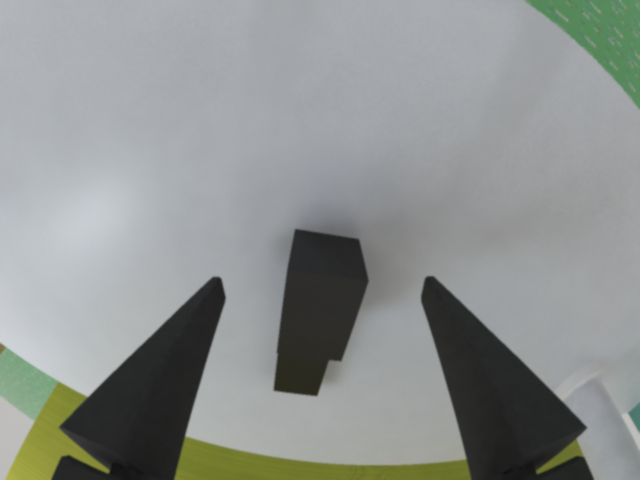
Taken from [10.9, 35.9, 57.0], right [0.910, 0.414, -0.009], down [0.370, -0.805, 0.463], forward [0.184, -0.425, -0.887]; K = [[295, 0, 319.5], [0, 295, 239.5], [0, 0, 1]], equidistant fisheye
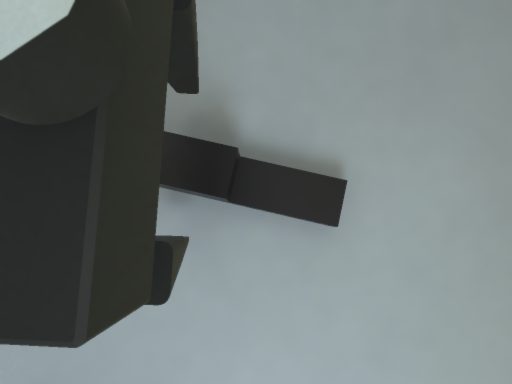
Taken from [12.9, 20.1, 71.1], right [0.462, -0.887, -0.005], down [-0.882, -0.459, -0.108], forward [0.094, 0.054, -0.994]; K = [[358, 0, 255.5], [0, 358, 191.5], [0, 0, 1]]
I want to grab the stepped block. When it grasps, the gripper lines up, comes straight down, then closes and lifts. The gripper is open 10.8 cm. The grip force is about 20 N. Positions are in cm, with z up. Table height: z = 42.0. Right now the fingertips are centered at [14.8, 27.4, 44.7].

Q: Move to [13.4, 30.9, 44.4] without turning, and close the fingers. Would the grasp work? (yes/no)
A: no
